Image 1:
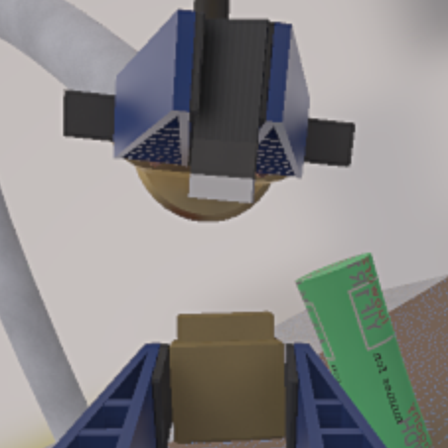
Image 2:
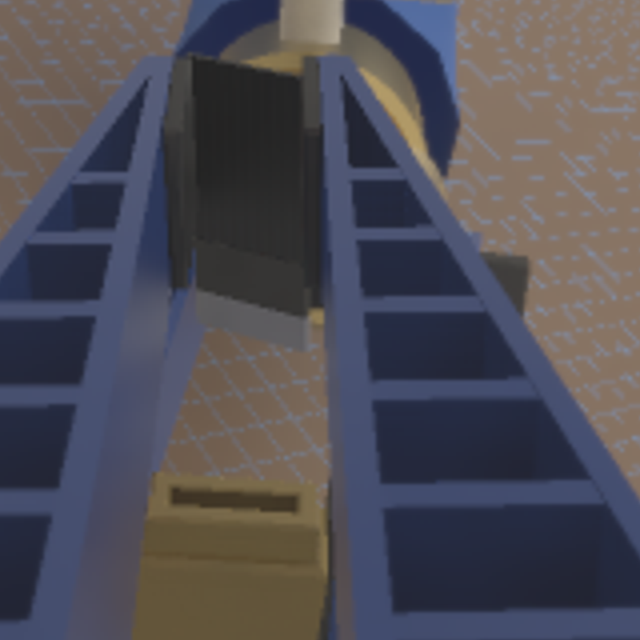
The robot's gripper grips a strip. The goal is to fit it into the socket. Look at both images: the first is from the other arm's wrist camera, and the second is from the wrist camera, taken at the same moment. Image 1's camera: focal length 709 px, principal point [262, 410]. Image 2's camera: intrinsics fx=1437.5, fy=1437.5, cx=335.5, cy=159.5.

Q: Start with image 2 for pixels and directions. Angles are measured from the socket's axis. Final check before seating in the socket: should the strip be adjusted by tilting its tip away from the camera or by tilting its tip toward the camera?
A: It should be adjusted by tilting its tip 6° away from the camera.
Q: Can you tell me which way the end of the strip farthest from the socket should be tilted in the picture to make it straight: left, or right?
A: Right
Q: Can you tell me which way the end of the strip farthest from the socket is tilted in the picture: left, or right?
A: Left
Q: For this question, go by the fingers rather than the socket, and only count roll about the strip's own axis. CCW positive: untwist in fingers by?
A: +27°
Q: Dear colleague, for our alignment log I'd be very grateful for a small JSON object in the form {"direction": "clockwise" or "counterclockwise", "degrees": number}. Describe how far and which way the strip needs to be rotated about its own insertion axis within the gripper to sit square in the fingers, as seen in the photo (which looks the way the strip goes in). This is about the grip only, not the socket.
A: {"direction": "counterclockwise", "degrees": 27}
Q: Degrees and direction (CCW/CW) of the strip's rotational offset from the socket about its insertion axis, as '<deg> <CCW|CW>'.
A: 27 CW
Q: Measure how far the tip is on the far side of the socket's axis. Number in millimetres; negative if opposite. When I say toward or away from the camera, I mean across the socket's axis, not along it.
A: +3
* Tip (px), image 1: [220, 200]
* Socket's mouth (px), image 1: [224, 313]
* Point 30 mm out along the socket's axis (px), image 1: [218, 146]
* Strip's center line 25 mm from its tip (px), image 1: [232, 48]
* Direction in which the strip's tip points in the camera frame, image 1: [-0.10, 0.96, 0.27]
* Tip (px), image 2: [253, 335]
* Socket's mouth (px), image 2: [234, 498]
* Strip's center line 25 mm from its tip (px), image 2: [247, 109]
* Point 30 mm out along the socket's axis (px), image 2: [260, 277]
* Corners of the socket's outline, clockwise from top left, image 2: [171, 486], [298, 494], [298, 511], [169, 503]
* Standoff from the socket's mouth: 20 mm
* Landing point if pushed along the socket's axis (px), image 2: [236, 478]
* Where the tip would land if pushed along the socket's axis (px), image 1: [224, 313]
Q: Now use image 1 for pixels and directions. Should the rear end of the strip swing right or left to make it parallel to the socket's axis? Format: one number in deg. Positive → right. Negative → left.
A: -7
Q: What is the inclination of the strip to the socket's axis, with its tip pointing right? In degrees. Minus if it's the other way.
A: -7
